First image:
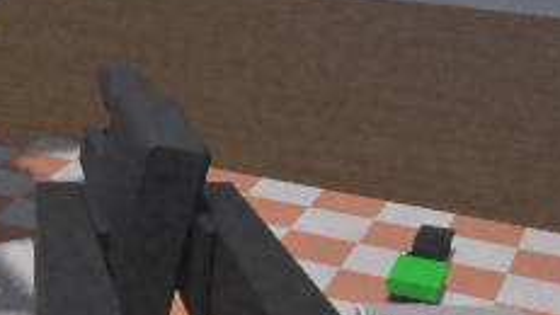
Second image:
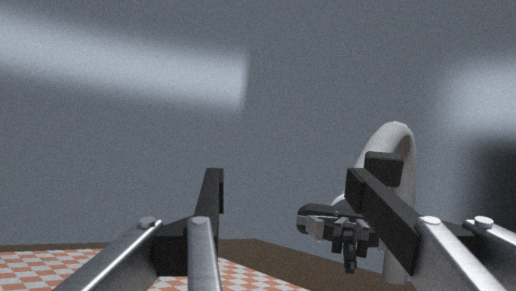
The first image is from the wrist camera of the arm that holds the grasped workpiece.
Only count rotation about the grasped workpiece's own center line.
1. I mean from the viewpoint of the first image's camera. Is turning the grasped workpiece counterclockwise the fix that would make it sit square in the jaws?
yes
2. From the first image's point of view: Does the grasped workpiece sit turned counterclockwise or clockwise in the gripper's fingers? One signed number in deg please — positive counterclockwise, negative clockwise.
-10
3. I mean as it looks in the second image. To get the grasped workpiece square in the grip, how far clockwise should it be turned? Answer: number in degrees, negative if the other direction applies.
10
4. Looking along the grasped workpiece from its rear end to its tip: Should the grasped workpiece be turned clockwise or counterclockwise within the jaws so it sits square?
counterclockwise
